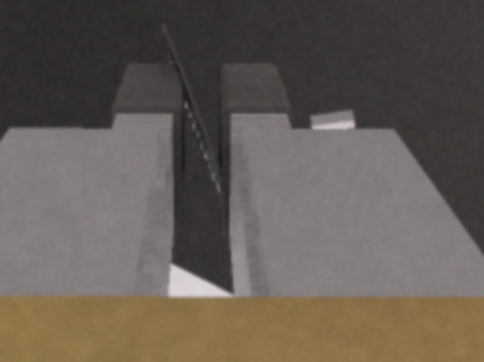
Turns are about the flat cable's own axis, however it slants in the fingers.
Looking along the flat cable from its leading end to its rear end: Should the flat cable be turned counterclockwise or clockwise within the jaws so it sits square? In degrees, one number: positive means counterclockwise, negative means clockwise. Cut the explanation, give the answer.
21
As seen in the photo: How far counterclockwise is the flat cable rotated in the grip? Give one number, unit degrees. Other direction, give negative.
21
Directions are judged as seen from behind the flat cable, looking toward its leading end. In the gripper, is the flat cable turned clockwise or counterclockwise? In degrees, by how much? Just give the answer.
Counterclockwise, 21°
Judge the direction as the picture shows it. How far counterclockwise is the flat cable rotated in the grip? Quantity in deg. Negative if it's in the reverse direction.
21
